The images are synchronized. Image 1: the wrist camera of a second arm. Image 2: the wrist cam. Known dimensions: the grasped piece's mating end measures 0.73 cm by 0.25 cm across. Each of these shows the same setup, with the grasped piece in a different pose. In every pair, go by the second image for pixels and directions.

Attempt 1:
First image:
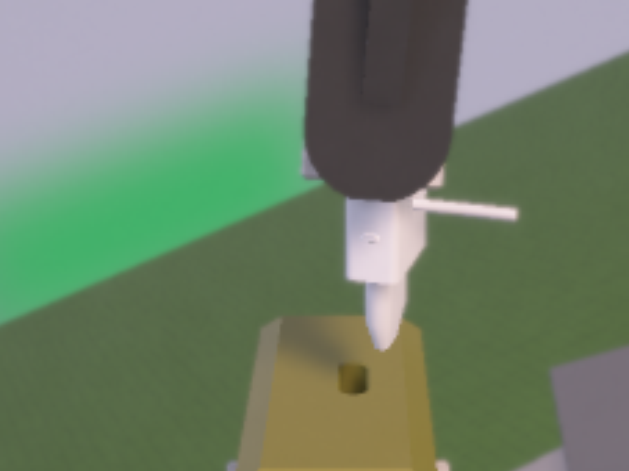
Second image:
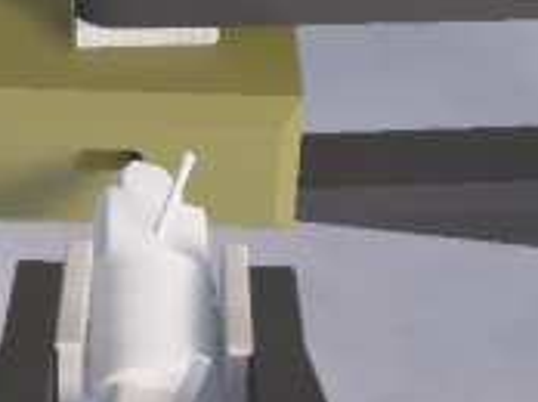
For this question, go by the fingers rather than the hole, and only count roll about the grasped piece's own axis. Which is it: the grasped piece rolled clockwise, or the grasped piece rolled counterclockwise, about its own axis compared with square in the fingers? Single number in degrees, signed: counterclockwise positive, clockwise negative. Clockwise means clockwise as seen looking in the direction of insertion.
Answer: -17
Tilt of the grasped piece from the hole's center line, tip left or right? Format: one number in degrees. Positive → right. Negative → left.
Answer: -3
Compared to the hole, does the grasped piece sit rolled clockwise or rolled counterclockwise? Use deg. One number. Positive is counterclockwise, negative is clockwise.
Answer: -17

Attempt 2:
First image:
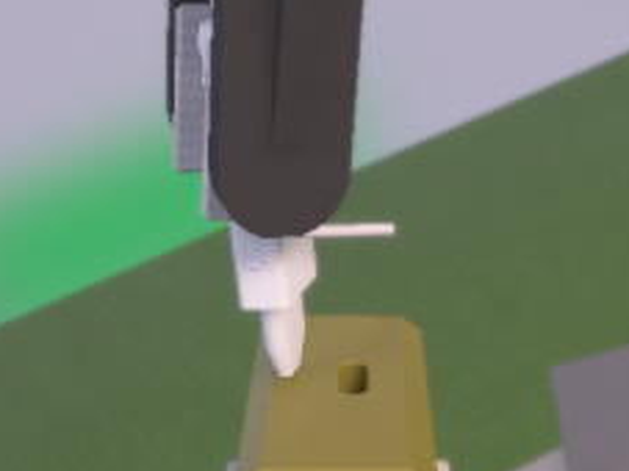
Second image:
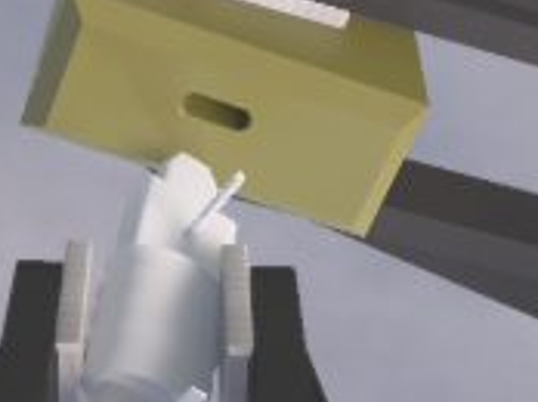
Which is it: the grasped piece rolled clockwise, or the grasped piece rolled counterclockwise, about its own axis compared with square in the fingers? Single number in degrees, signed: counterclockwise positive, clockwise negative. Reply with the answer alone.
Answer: -31
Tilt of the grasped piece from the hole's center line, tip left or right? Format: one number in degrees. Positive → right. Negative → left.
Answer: 5
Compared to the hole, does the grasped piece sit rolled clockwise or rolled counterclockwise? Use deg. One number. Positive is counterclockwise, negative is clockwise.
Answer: -14

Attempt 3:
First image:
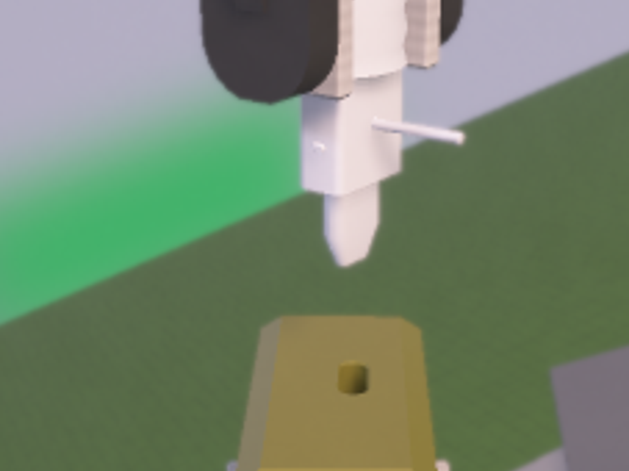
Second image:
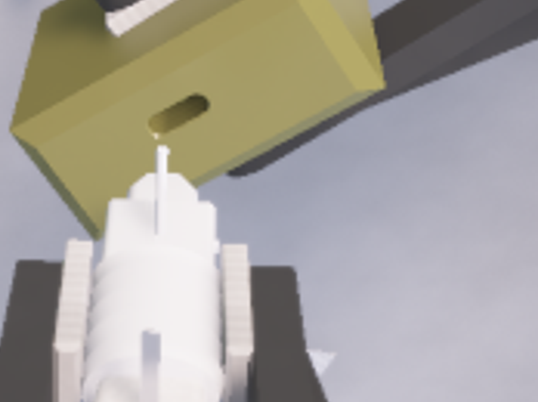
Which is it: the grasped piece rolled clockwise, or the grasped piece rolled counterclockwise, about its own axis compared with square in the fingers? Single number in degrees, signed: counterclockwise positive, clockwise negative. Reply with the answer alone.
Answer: 0
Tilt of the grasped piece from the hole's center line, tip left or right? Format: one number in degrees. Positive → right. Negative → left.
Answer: 0
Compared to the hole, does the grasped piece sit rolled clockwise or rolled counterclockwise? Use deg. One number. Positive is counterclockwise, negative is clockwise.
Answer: -34

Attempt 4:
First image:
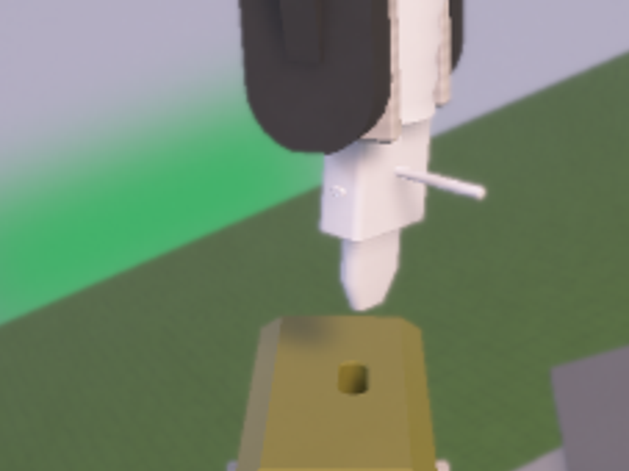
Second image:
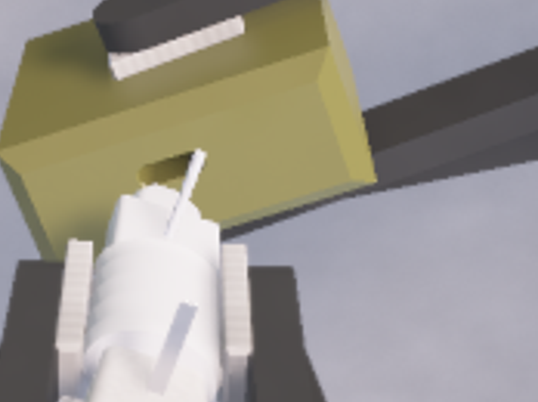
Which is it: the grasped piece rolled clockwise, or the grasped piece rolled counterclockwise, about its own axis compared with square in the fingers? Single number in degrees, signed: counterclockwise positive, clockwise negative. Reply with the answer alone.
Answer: -17
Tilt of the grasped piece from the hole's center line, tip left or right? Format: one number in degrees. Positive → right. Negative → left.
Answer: 1
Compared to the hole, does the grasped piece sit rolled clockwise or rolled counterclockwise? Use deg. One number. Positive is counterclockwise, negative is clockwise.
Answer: -38

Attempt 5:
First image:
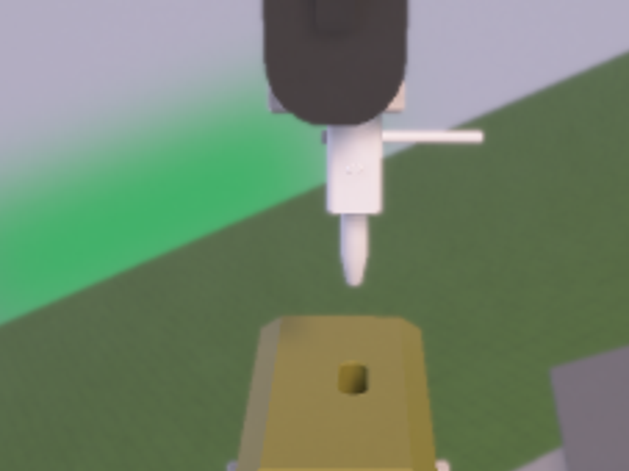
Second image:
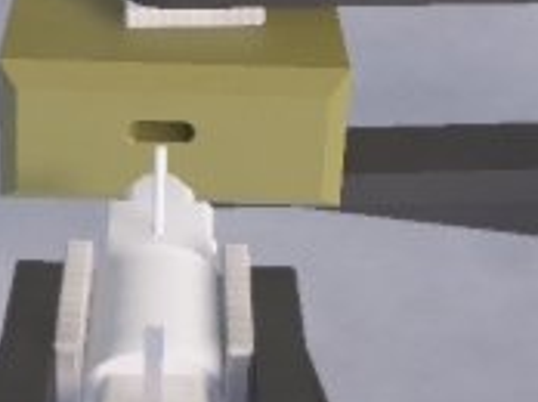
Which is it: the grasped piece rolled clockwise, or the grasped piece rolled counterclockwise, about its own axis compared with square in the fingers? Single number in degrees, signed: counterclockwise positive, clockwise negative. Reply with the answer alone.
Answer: 0
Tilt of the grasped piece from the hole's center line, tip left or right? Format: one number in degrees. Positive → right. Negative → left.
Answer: 0
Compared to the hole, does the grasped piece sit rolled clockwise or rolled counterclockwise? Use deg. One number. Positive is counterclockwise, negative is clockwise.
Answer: 0
